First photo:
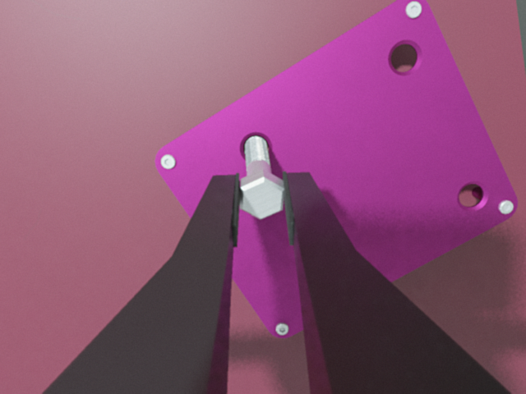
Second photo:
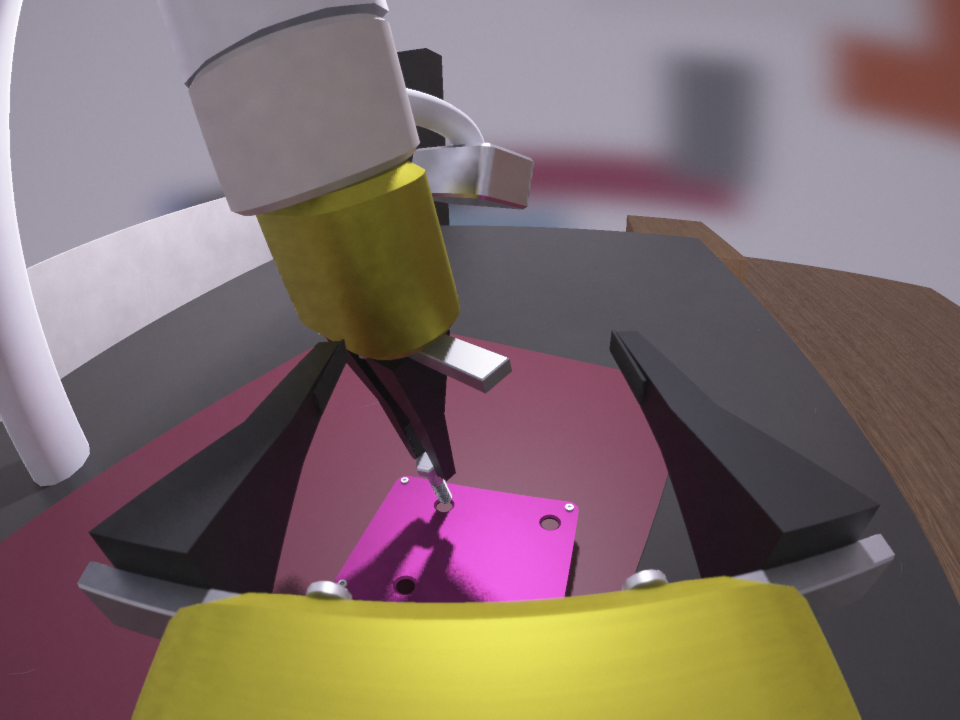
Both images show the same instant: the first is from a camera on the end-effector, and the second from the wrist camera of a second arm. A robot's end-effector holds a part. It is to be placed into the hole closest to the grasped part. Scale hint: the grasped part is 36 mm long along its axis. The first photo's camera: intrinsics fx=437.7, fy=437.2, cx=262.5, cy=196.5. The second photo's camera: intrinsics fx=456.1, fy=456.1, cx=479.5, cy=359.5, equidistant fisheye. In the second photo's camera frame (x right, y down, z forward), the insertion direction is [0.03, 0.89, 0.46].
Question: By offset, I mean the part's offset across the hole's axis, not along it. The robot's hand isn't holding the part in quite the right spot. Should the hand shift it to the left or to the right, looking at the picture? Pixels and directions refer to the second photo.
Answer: It should shift it to the left.

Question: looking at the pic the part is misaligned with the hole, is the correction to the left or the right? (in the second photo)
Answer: to the left

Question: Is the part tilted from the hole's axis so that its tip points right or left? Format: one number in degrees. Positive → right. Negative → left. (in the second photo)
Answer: 12

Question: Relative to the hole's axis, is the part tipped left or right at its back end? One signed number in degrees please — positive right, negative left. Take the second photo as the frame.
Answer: -12

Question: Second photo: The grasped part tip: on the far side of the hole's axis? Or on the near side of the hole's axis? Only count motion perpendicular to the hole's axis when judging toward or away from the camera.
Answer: far side

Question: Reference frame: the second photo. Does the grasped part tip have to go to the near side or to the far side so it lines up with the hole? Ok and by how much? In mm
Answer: near side, 0.9 mm

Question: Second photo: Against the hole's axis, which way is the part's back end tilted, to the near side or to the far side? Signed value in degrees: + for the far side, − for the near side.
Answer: -11

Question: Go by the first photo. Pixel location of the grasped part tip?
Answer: (255, 146)

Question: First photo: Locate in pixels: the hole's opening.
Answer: (256, 148)

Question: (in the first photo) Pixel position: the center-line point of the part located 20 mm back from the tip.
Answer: (259, 173)

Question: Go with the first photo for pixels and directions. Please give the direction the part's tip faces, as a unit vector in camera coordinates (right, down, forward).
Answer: [-0.06, -0.53, 0.85]

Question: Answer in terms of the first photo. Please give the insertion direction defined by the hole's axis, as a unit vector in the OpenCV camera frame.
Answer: [-0.03, -0.27, 0.96]

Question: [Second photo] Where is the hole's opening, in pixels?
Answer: (444, 504)

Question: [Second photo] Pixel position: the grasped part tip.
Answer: (445, 498)

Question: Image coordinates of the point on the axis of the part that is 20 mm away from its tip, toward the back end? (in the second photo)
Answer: (435, 478)

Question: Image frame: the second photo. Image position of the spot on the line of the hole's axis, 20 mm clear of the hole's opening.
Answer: (441, 479)

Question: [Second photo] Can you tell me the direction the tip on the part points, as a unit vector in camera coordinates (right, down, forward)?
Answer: [0.21, 0.75, 0.63]

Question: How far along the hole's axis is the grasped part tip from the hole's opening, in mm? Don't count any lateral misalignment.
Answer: 4.1 mm

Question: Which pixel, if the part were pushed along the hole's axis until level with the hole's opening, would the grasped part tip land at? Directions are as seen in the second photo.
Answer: (446, 503)

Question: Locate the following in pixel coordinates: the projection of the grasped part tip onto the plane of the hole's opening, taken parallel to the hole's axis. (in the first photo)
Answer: (255, 144)

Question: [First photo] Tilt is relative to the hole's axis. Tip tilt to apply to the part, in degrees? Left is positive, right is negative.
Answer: -2°

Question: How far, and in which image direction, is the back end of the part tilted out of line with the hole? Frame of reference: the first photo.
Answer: 2° to the right
